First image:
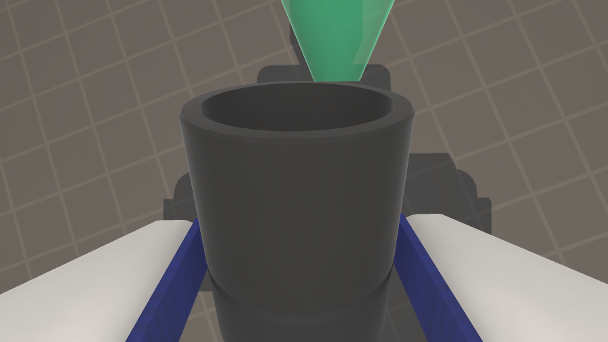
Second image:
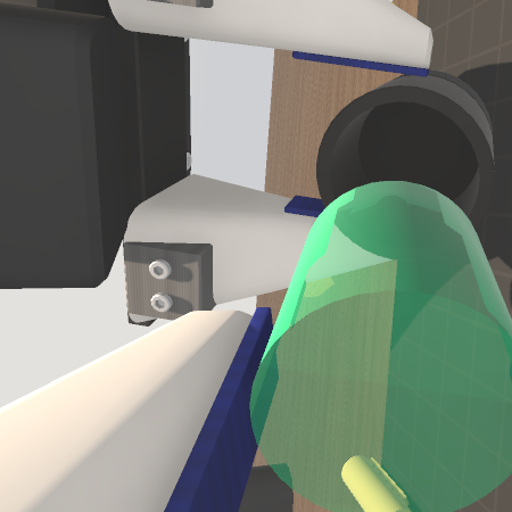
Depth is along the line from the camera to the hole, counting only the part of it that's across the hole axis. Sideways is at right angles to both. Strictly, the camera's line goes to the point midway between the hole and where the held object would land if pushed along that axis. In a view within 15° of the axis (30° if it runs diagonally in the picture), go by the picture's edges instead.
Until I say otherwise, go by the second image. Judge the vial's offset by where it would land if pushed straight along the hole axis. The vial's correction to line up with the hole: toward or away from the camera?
Toward

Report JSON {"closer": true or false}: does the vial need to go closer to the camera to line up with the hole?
{"closer": true}

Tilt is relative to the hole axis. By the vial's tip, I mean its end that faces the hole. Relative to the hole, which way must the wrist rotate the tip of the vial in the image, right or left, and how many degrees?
Right, 9 degrees

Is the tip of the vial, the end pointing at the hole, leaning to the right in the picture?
No
